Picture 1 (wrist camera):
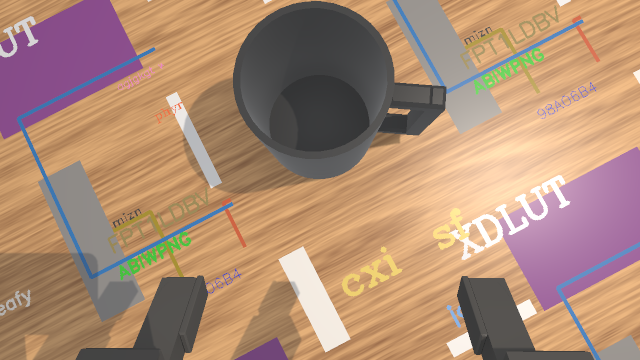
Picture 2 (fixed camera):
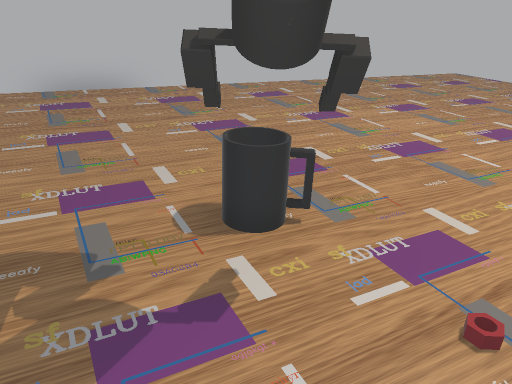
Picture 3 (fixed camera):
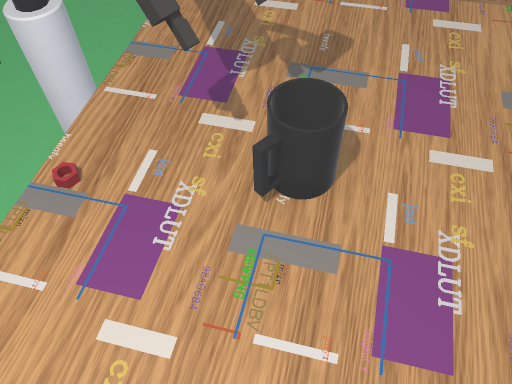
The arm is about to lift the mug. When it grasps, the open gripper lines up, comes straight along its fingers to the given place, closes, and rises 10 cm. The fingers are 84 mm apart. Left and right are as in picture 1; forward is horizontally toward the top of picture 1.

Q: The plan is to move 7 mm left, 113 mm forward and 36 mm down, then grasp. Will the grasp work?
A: No

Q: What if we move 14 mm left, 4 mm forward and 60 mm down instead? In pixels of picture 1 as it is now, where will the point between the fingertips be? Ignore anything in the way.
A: (302, 256)

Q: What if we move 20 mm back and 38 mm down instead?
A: (331, 319)

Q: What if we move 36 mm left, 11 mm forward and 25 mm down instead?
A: (240, 246)

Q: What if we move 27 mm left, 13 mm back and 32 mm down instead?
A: (265, 306)

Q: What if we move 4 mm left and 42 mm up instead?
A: (316, 311)

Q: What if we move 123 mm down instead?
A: (331, 255)

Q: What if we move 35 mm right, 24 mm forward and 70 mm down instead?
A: (401, 215)
